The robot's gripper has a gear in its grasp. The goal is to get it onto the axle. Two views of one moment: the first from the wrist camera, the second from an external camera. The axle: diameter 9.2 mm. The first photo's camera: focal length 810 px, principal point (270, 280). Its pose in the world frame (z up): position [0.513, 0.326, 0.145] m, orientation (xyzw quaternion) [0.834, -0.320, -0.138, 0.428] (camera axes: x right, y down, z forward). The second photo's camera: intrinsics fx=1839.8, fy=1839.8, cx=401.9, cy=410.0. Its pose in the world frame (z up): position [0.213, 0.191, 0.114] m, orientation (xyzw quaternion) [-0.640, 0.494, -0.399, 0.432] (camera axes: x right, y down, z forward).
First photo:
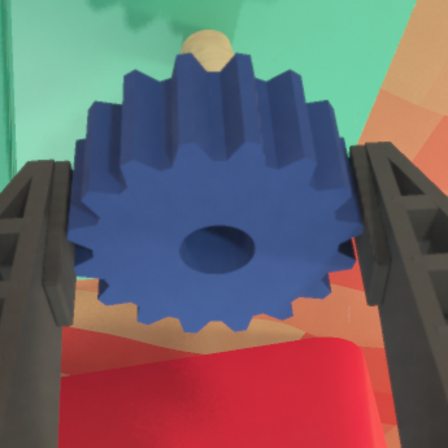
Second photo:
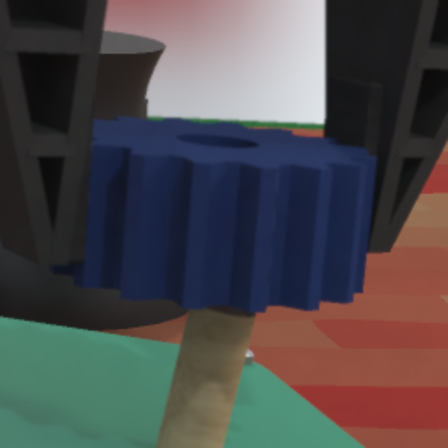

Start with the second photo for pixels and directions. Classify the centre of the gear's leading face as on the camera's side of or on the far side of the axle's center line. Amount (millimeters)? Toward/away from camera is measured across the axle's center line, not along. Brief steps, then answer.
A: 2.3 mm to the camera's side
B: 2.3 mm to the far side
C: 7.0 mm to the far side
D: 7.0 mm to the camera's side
The second photo: leading end at (206, 275), axle at (223, 307)
The first photo: leading end at (212, 163), axle at (231, 140)
Let g be the gap along the axis, d the offset away from the second photo's camera, and s the offset to the right in the second photo
s ≈ -3.3 mm
In the second photo it looks 3.6 mm out along the axis: 0.98 g + 0.19 d = 3.6
In the first photo it looks -4.0 mm across the axis (right is positive): 0.71 d + 0.71 s = -4.0
Solving: g = 4.1 mm, d = -2.3 mm
Answer: A
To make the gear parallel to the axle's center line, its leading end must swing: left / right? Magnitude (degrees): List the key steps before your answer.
Leading end at (206, 275)
10 mm back along its center line: (212, 202)
If it were straight, that would be at (224, 204)
The difference has a component of 11.6 px left
At about 7.48 px/mm, that's 11.6 / 7.48 = 1.6 mm
Its back end leans asin(1.6 / 10) = 9° that way, so its leading end points right
Answer: 9° left
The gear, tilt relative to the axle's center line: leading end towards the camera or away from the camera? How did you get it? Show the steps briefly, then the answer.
If it were straight, the gear would be seen about 80° from end-on
It's seen about 78° from end-on
Its back end leans 80 - 78 = 2° towards the camera, so its leading end points away from the camera
Answer: Away
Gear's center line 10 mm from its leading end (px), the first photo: (214, 208)
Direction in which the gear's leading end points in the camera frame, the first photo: [-0.09, -0.79, 0.61]
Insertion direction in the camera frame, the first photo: [-0.23, -0.81, 0.55]
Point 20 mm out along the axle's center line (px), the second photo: (258, 166)
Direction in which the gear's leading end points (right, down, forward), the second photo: [-0.11, 0.96, 0.27]
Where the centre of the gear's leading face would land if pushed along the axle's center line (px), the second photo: (199, 304)
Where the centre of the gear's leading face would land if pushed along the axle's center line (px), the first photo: (207, 144)
